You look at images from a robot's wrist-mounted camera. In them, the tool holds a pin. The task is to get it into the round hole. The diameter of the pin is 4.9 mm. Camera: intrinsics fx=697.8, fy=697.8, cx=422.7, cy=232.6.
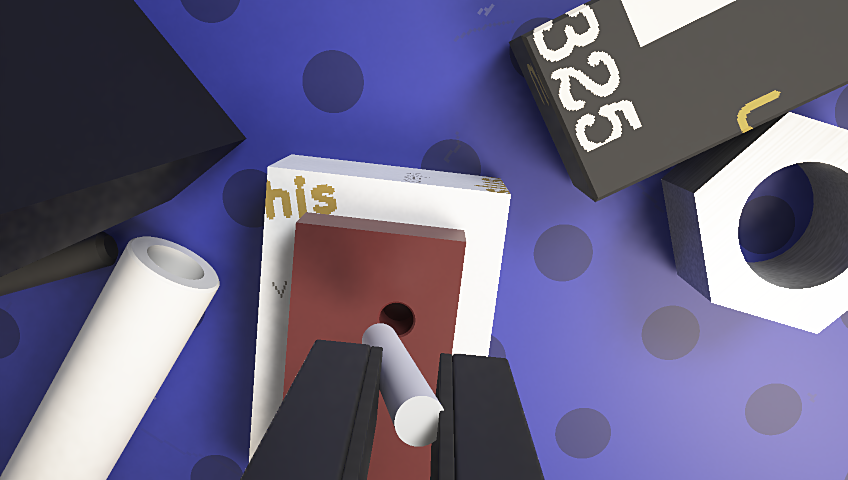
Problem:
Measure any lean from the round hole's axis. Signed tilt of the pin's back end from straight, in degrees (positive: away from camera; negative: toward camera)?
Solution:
-9°
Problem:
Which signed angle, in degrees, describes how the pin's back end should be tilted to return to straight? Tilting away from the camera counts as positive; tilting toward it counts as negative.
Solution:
+9°
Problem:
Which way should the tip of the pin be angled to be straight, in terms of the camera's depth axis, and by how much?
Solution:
Toward the camera, 9°
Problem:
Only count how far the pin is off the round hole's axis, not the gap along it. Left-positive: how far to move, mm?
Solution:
-2 mm
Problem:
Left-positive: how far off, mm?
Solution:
2 mm
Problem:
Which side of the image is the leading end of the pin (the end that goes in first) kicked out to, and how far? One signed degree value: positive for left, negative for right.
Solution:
10°
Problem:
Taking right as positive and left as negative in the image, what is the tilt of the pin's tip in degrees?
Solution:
-10°
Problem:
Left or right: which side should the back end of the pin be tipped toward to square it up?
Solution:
Left
